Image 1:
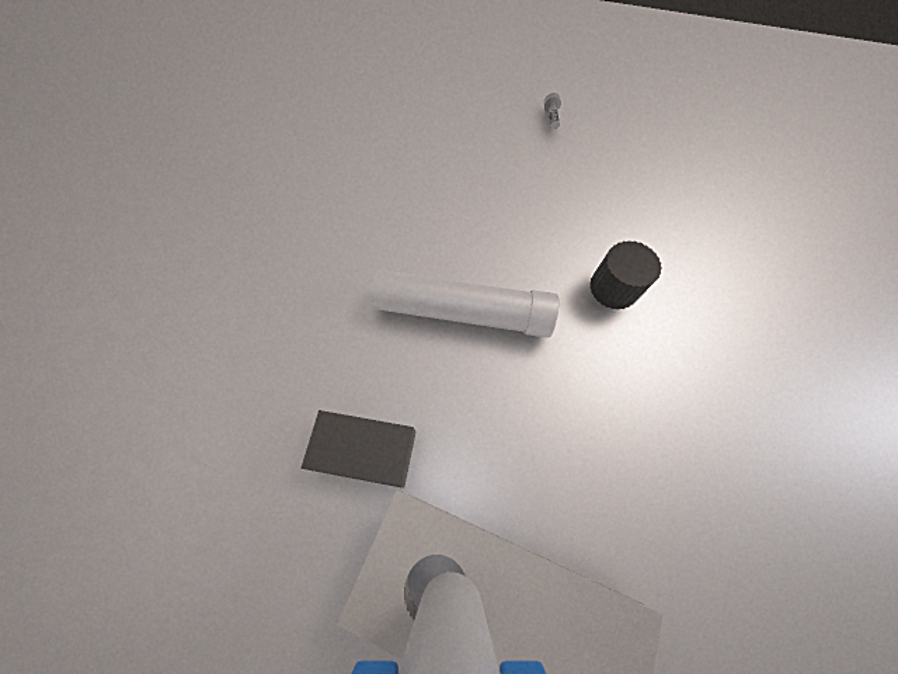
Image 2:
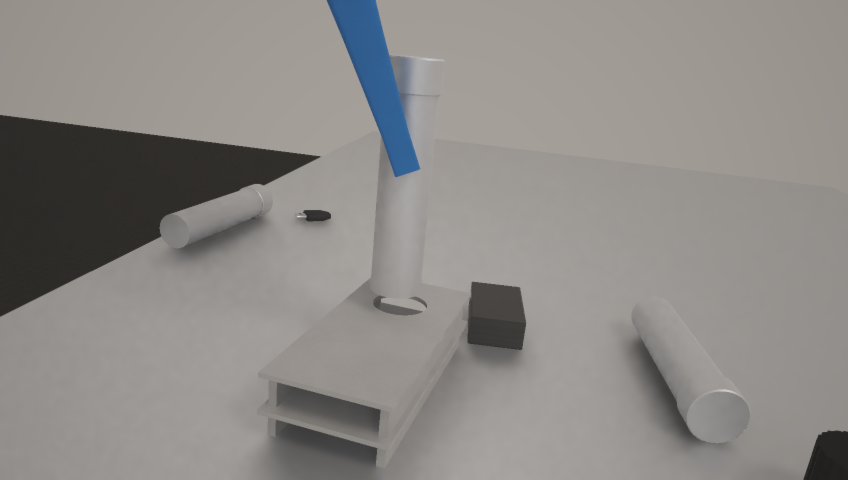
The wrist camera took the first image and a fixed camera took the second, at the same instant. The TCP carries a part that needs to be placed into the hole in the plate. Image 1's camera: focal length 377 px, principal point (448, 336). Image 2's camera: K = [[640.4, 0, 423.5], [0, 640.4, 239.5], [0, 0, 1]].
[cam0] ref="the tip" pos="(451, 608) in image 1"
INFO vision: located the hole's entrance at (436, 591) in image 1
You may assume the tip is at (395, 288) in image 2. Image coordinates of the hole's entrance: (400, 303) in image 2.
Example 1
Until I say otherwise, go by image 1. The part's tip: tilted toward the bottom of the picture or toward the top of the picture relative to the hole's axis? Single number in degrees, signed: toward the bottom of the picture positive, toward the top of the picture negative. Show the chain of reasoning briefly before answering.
Tip at (451, 608)
30 mm back along its center line: (450, 641)
If it were straight, that would be at (451, 641)
The difference has a component of 0.7 px toward the bottom of the picture
At about 4.83 px/mm, that's 0.7 / 4.83 = 0.1 mm
Its tail end leans asin(0.1 / 30) = 0° that way
Final answer: 0
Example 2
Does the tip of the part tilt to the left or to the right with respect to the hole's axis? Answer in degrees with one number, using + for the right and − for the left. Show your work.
Tip at (451, 608)
30 mm back along its center line: (450, 641)
If it were straight, that would be at (451, 641)
The difference has a component of 1.4 px to the left
At about 3.92 px/mm, that's 1.4 / 3.92 = 0.4 mm
Its tail end leans asin(0.4 / 30) = 1° that way, so its tip points to the right
Final answer: 1
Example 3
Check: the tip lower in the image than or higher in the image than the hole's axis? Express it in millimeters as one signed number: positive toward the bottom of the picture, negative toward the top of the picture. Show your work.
Tip at (451, 608), hole at (436, 591)
Gap along the axis ≈ 8.8 mm
Pushed straight in, it lands at (450, 601)
Its miss has a component of 9.8 px toward the bottom of the picture
Scale that way ≈ 3.38 px/mm
Offset = 9.8 / 3.38 = 2.9 mm
Final answer: 2.9
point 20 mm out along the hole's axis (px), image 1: (434, 607)
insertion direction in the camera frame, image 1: [0.00, 0.39, 0.92]
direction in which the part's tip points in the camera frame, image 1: [0.01, 0.38, 0.92]
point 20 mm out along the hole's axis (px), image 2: (404, 259)
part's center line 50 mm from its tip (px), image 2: (405, 168)
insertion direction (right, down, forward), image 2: [-0.10, 0.95, 0.30]
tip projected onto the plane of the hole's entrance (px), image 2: (393, 308)
